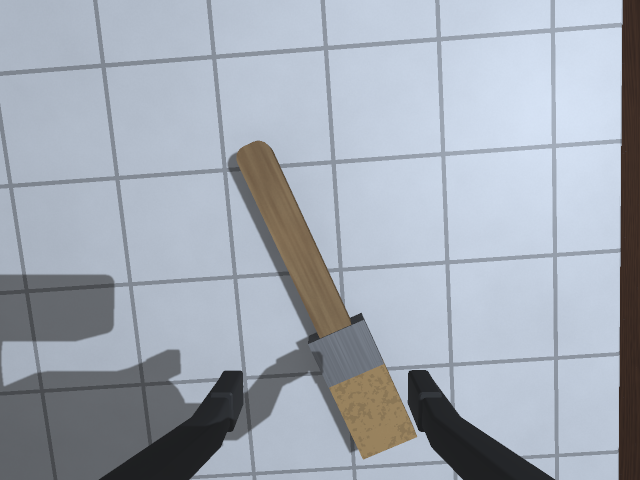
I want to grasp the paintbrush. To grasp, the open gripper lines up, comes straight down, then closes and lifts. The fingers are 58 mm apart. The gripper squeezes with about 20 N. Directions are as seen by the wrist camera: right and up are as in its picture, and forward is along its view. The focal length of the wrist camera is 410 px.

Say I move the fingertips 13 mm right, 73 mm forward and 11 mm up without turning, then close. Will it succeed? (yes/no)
yes

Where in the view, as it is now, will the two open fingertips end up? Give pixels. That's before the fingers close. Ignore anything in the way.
(293, 317) and (402, 317)

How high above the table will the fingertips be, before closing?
6 mm
